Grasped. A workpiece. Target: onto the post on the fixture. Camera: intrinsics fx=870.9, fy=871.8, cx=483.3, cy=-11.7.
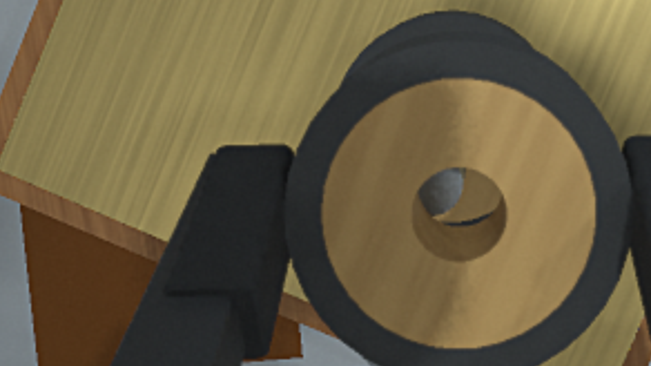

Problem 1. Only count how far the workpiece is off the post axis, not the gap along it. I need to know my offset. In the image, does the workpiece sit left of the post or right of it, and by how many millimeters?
Right of it, 4.4 mm
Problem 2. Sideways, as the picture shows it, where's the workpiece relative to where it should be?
Too far right
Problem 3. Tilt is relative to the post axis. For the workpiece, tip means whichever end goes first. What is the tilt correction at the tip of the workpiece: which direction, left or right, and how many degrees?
Right, 2.3°
